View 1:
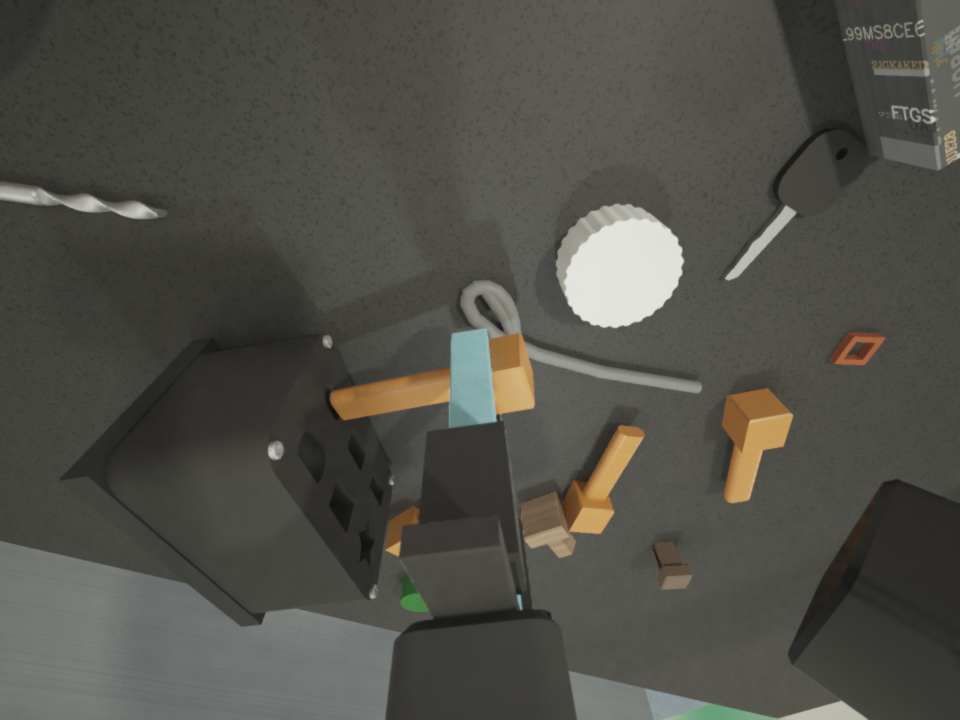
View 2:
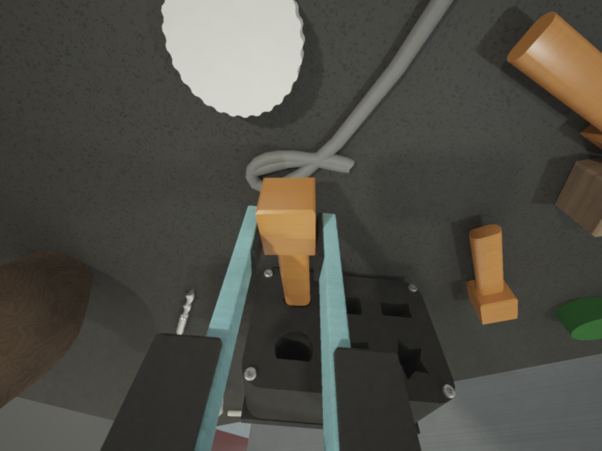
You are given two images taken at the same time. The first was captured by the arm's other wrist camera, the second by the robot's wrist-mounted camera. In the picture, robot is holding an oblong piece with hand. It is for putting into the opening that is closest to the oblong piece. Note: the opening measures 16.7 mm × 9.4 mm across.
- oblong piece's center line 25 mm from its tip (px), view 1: (391, 395)
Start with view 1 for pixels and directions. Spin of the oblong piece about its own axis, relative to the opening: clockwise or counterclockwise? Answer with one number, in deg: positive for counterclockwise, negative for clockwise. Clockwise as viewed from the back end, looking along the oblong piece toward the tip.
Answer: 1
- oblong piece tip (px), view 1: (340, 405)
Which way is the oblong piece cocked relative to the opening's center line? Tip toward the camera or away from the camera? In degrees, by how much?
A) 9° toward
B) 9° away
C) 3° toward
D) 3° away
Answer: B
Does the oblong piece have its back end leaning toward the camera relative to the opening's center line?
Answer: yes
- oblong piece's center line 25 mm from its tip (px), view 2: (295, 277)
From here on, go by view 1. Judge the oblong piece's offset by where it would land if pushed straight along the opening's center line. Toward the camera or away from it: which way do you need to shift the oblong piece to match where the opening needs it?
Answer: Away
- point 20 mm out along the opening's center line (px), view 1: (376, 395)
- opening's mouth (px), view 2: (297, 299)
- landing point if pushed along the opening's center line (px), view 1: (331, 406)
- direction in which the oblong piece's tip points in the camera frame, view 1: [-0.96, 0.19, 0.23]
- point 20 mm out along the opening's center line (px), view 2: (300, 280)
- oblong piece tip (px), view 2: (297, 299)
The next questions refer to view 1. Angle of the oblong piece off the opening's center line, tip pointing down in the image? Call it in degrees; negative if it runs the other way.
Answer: 2
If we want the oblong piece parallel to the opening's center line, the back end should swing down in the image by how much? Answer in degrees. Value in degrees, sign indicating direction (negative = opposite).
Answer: 2
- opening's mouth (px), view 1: (332, 402)
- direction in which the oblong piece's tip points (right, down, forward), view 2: [0.04, 0.69, 0.72]
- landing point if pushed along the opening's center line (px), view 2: (297, 303)
